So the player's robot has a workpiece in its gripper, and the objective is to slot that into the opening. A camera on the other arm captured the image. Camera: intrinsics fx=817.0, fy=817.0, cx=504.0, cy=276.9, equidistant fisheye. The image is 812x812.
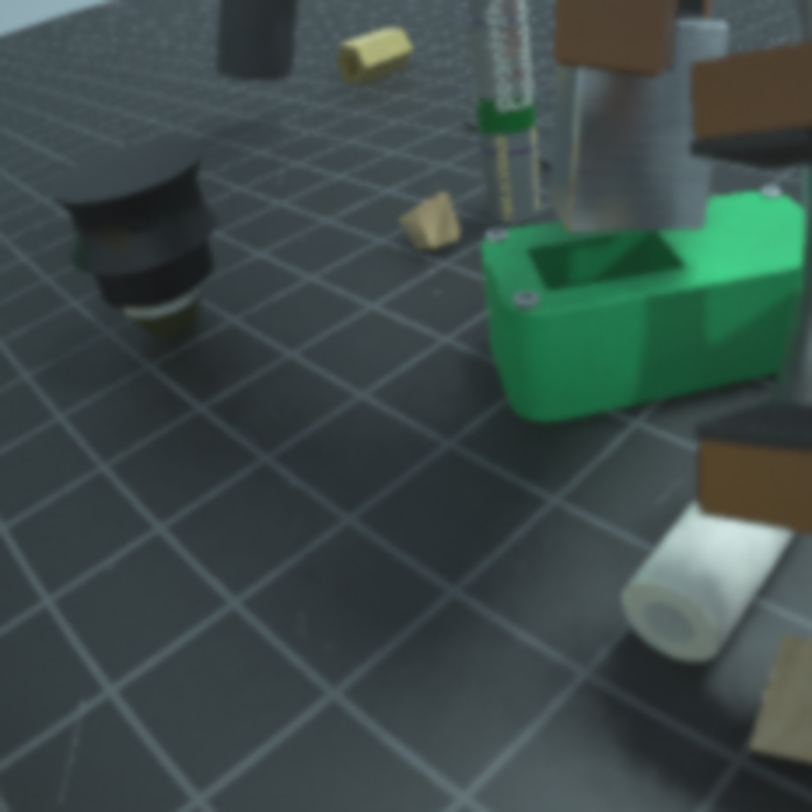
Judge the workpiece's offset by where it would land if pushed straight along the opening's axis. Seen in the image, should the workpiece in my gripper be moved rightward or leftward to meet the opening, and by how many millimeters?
Leftward, 5.8 mm
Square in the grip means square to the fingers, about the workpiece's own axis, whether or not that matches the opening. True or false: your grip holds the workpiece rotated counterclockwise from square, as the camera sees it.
True
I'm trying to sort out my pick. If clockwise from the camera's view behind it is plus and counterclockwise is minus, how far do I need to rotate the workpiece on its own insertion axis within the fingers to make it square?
30.9°
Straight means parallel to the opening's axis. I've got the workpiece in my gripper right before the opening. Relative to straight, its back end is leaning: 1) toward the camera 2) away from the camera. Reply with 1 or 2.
2
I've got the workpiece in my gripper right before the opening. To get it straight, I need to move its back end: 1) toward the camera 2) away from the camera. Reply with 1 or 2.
1
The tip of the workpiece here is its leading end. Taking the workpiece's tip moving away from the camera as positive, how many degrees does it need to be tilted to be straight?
5.8°
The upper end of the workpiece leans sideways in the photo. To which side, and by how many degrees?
Right, 6.0°
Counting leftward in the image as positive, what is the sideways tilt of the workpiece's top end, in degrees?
-6.0°
